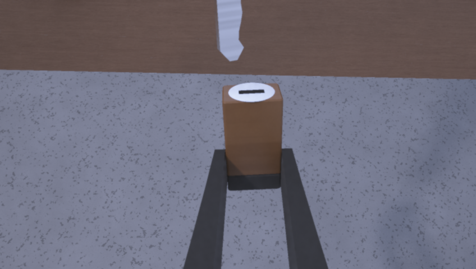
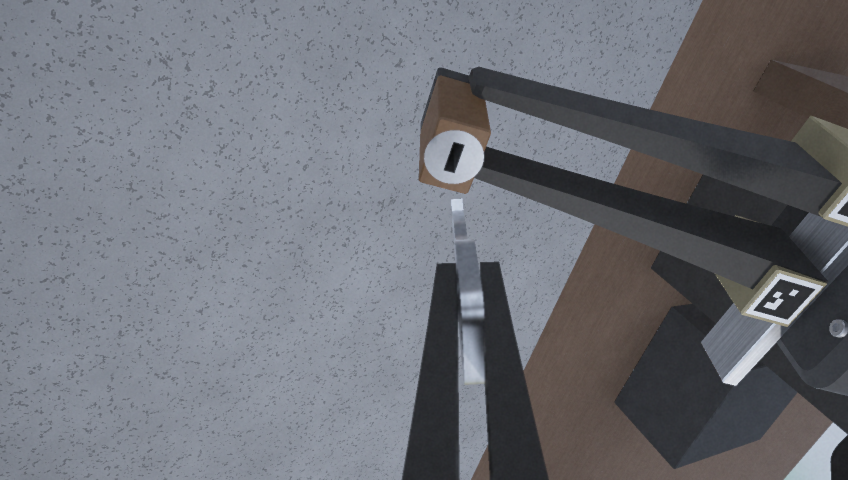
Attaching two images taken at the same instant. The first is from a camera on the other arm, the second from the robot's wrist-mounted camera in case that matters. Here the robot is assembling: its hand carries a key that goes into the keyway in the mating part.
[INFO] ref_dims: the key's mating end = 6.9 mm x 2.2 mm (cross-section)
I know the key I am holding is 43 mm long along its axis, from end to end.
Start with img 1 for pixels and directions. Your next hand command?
Swing the key's tail end 2 degrees away from the camera, pivoting on its tip. Twist it 20 degrees clockwise, as seen from its tail end. Move the key 5 mm right and 2 mm away from the camera. Then push it straight in.
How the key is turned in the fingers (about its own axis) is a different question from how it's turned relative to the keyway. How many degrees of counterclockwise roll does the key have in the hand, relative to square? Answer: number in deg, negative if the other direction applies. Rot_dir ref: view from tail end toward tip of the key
0
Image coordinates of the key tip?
(232,59)
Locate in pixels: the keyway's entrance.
(251,91)
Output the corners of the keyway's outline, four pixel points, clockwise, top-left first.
(238,90), (264,89), (264,93), (238,94)
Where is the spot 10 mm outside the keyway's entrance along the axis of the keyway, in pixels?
(250,57)
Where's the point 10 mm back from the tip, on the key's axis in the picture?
(230,20)
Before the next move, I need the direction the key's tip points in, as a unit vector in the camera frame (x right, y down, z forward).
[0.04, 0.84, 0.54]
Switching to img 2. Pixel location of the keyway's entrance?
(454,157)
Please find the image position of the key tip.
(456,203)
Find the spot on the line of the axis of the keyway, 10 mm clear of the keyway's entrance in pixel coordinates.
(455,180)
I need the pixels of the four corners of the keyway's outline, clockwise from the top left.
(453,141), (464,144), (454,173), (443,170)
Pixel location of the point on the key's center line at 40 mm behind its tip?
(472,340)
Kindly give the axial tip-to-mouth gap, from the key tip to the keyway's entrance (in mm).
10 mm
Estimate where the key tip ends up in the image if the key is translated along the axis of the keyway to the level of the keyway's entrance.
(454,178)
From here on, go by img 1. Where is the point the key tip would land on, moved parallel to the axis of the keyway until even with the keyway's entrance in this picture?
(233,95)
